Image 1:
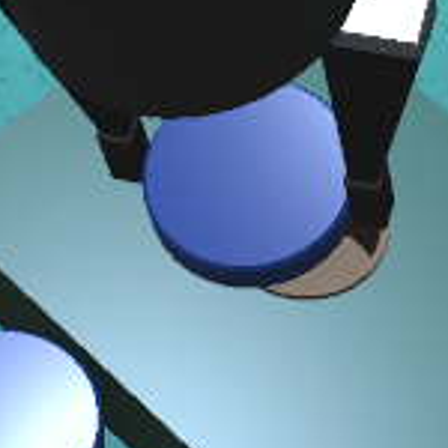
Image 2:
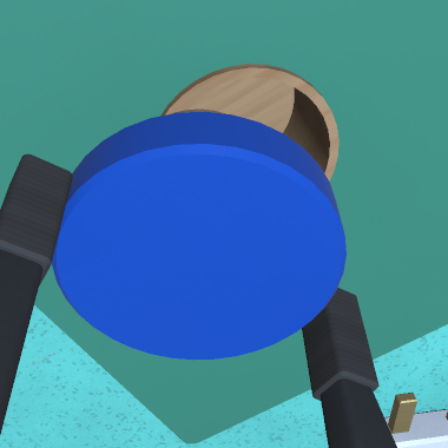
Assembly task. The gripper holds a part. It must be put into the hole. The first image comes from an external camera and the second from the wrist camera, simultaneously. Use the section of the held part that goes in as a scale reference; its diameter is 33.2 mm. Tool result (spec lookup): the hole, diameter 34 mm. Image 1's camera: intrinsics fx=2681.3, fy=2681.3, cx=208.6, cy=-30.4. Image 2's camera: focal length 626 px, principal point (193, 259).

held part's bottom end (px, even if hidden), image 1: (264, 226)
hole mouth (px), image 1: (305, 223)
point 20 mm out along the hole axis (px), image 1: (305, 174)
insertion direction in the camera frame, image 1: [0.03, 0.62, 0.79]
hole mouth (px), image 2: (244, 162)
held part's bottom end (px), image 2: (198, 170)
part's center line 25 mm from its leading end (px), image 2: (198, 261)
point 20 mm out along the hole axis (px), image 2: (268, 219)
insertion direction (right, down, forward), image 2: [-0.13, -0.61, 0.78]
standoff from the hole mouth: 2 mm
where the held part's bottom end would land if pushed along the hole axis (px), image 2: (196, 164)
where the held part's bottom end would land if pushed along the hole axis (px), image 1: (264, 232)

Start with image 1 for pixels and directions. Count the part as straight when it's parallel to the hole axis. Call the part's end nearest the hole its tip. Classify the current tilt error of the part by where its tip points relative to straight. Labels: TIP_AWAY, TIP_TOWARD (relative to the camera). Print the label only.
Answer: TIP_AWAY

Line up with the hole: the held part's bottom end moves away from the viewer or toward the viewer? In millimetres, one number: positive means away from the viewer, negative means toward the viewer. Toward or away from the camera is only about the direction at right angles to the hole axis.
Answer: +2

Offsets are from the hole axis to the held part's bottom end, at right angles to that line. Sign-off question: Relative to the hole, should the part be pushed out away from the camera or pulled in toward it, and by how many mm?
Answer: Out away from the camera, 2 mm

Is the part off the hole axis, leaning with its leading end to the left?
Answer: no

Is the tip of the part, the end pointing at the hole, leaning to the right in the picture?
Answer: Yes

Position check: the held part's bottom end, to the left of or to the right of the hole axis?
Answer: left
